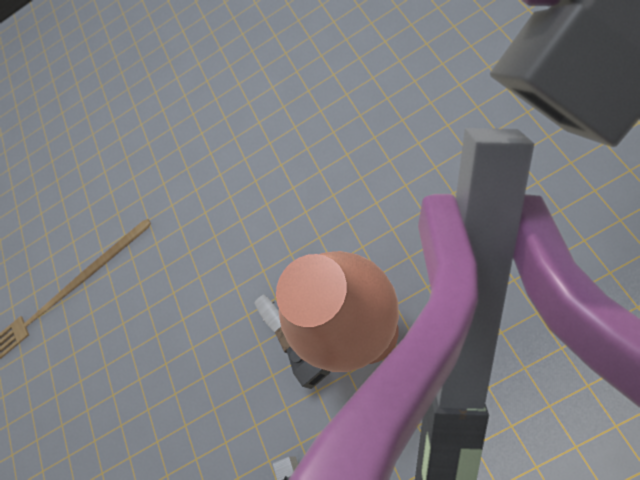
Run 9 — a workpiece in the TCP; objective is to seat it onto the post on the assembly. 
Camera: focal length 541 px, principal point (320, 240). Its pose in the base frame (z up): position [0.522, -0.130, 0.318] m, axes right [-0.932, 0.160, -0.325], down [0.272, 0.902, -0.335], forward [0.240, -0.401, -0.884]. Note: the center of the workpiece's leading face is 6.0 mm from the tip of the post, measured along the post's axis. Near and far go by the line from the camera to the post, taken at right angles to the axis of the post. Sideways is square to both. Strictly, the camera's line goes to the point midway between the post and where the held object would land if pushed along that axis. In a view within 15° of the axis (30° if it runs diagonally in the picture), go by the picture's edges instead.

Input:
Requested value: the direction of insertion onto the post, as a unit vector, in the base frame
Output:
[0.36, 0.64, -0.68]

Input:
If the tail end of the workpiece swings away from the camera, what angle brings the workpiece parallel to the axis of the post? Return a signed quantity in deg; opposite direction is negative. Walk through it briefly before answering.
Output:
If it were straight, the workpiece would be seen about 79° from end-on
It's seen about 97° from end-on
Its tail end leans 97 - 79 = 18° further from the camera, so its leading end points nearer to the camera
=> -18

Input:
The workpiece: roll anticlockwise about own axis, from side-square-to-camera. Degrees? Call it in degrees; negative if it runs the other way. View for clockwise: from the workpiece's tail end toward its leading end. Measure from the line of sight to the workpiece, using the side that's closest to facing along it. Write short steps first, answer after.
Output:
Across its leading end, its midline runs from (503, 76) to (589, 140)
Square to the camera, that would run from (499, 77) to (596, 141)
So it's rolled about 21° anticlockwise
=> +21

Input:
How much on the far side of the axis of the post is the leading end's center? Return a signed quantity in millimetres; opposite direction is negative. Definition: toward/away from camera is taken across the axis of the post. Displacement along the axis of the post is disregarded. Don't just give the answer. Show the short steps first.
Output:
Leading end at (547, 108), post at (498, 135)
Gap along the axis ≈ 6.0 mm
Pushed straight on, it lands at (539, 150)
Its miss has a component of 10.5 px nearer to the camera
Scale that way ≈ 1.66 px/mm
Offset = 10.5 / 1.66 = 6.3 mm
=> -6.3

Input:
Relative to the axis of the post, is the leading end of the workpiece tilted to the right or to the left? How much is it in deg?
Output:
Left, 28°

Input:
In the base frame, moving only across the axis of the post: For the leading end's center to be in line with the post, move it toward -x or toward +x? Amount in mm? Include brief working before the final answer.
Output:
Move to the right ≈ -6.2 mm, along [-0.90, 0.42, -0.08]
Move further from the camera ≈ 6.3 mm, along [-0.24, -0.64, -0.73]
x: -6.2 × -0.9 + 6.3 × -0.24 = 4.1 mm
=> +x, 4.1 mm

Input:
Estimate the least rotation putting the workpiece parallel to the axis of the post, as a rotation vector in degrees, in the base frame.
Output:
[-8, 25, 19]

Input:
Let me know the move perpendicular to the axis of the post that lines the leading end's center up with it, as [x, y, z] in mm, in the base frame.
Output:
[4.1, -6.7, -4.1]

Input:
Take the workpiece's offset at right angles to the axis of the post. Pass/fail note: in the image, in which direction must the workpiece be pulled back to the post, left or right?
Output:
Left

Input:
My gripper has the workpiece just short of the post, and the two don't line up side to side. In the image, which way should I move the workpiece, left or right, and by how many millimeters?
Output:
Left, 6.2 mm

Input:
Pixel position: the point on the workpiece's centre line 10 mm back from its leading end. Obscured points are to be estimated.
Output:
(596, 45)

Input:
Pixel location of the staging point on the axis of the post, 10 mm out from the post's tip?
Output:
(508, 70)

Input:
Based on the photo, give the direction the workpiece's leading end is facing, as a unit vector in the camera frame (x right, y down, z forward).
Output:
[-0.55, 0.79, 0.28]

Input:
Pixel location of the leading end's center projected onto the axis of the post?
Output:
(504, 97)
